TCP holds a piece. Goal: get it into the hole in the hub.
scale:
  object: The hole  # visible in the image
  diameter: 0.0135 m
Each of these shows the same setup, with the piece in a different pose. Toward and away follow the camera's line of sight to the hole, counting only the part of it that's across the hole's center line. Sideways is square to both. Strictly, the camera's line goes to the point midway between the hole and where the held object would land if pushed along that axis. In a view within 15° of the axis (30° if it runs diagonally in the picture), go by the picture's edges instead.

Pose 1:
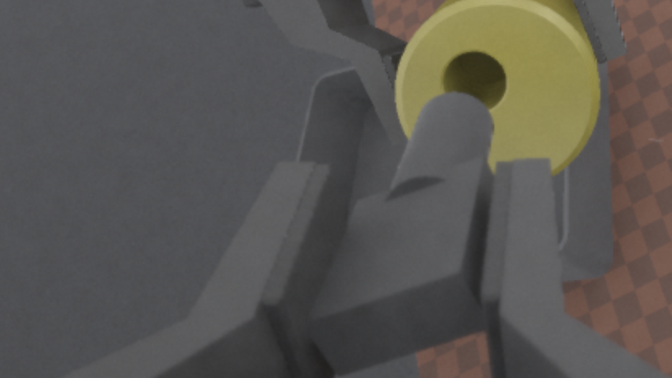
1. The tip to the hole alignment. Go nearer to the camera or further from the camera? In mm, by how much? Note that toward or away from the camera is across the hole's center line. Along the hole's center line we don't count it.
2 mm further
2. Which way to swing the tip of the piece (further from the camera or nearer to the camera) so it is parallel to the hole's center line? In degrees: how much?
10.3 deg further
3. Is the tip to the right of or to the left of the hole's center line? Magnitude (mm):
0 mm
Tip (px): [456, 124]

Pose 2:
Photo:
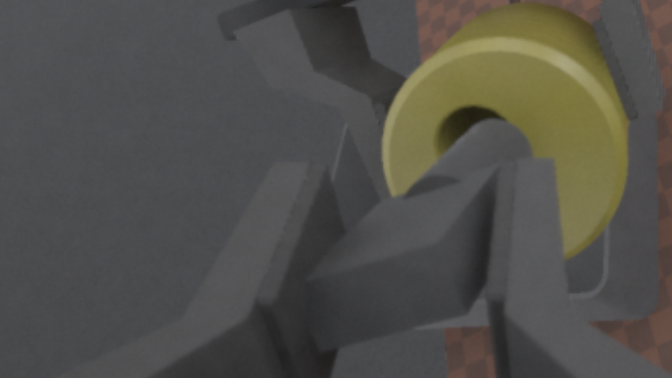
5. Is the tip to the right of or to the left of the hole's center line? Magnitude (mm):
4 mm right
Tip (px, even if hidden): [497, 154]

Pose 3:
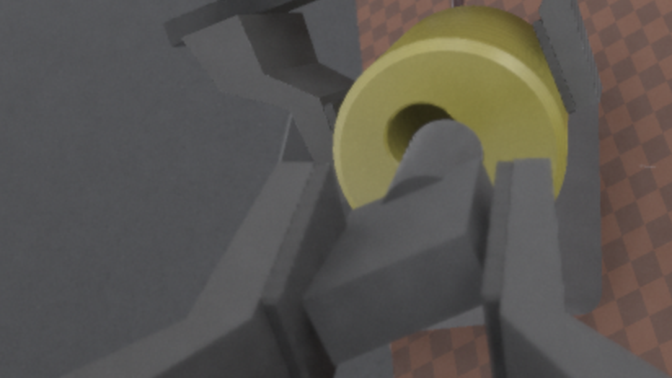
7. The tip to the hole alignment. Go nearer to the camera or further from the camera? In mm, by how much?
3 mm further
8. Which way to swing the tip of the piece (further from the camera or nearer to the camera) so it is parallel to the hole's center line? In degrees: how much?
1.8 deg nearer
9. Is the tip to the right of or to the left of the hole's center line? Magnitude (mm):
5 mm right
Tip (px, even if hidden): [446, 154]

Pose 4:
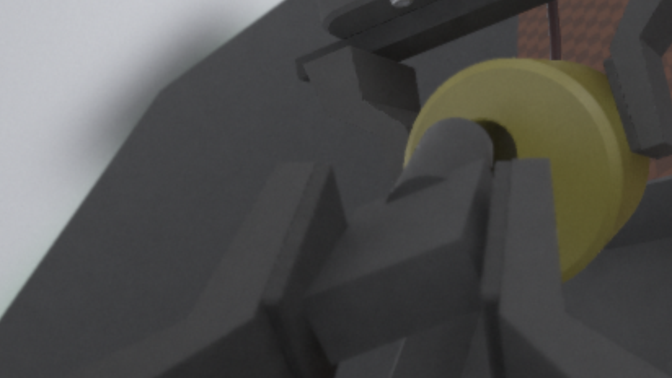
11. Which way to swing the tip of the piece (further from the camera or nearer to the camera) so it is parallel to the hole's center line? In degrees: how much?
9.6 deg nearer
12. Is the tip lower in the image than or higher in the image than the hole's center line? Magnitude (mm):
2 mm higher
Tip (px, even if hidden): [456, 151]
